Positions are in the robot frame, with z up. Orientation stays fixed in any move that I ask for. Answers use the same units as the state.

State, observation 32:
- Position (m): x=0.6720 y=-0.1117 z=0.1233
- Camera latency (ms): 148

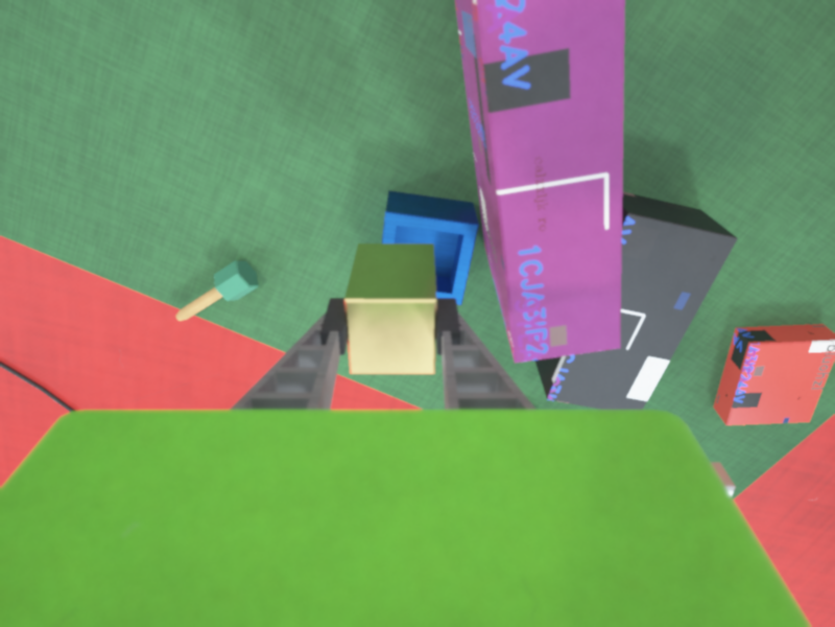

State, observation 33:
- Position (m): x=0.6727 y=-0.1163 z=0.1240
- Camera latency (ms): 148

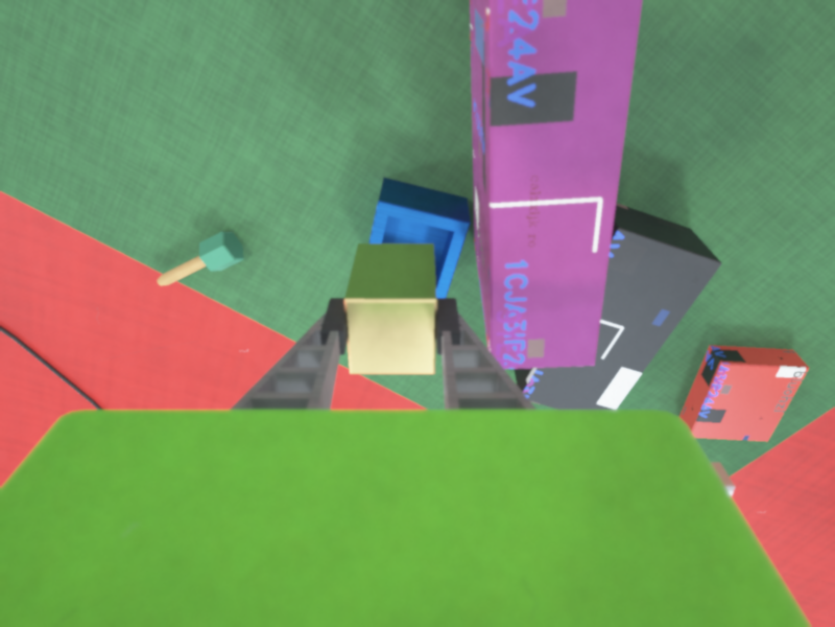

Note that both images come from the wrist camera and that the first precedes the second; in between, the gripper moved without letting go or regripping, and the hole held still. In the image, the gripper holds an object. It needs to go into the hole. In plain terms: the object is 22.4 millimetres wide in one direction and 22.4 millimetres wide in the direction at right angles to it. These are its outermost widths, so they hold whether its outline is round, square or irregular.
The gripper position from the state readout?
x=0.6727 y=-0.1163 z=0.1240
